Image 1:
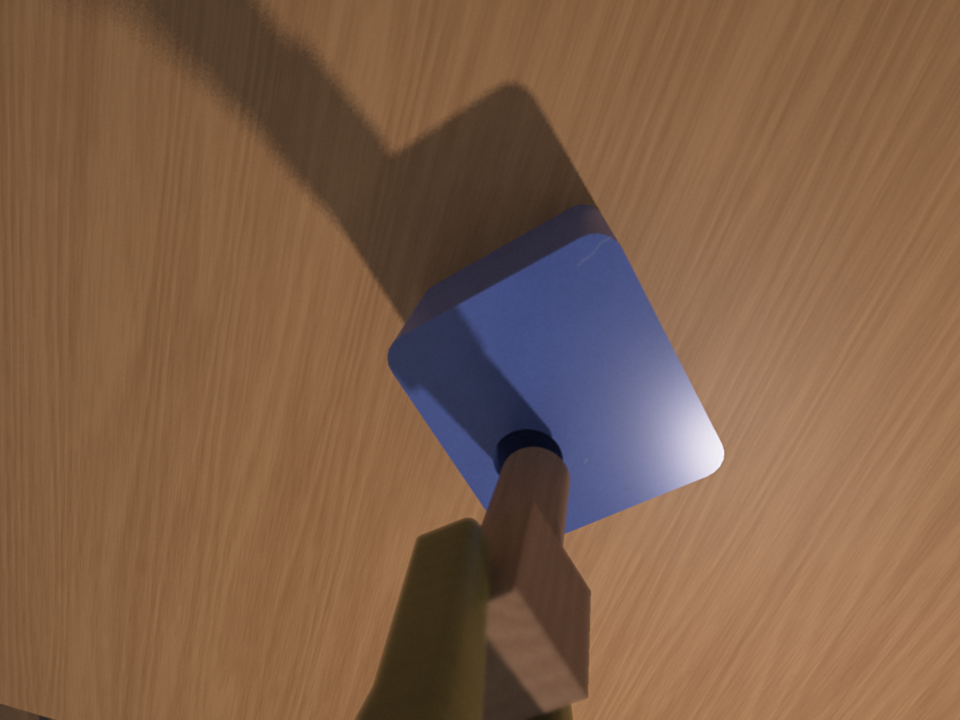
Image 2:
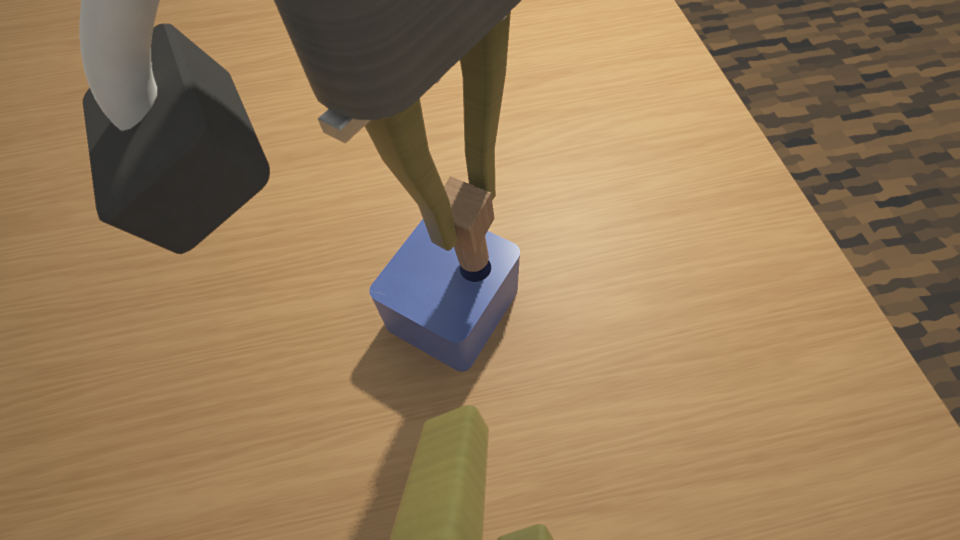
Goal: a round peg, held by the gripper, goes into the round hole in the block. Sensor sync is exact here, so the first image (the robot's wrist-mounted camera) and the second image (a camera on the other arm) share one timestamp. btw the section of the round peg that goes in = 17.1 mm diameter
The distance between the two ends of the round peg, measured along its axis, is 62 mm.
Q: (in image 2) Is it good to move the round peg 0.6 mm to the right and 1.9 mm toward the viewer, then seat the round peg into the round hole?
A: No. Tilt the round peg's tail end 4° to the right and 8° away from the viewer, pivoting on its leading end. Then make that move, and slide it straight in.
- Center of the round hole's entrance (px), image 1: [527, 459]
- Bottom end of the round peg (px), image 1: [535, 479]
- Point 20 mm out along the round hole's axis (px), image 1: [525, 506]
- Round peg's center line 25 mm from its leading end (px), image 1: [522, 533]
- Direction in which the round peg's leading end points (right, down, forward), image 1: [0.19, -0.26, 0.95]
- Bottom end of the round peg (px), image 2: [473, 257]
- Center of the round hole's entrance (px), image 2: [475, 267]
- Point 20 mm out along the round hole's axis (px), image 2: [473, 248]
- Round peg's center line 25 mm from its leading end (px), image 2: [468, 238]
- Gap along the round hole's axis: 8.3 mm
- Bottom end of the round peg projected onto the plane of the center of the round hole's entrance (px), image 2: [474, 264]
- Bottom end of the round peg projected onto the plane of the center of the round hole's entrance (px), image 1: [535, 461]
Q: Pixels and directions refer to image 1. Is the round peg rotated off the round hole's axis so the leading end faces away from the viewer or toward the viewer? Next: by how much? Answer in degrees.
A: 7° away
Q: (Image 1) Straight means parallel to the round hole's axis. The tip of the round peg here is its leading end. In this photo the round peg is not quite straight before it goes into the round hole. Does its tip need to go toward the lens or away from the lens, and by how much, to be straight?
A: Toward the lens, 7°
